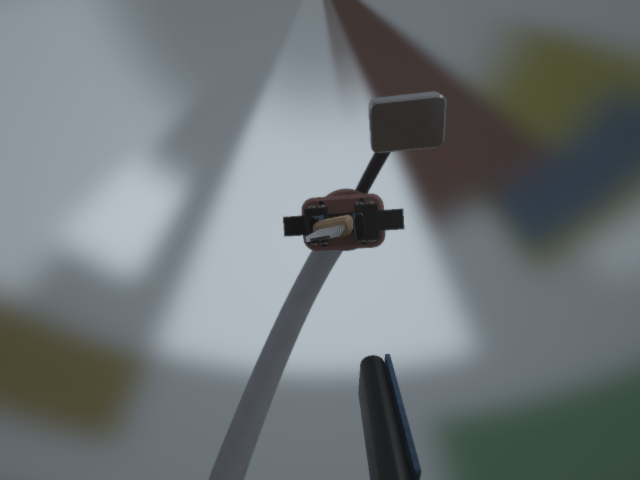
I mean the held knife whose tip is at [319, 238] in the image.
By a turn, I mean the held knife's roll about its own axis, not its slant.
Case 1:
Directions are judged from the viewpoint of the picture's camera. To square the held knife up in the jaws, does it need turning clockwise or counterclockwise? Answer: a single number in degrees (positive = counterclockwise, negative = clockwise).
-7
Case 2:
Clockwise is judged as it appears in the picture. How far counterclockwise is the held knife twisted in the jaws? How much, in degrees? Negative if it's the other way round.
7
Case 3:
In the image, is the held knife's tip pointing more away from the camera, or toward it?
toward
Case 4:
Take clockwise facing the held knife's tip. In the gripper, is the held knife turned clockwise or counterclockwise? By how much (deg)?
counterclockwise, 7°
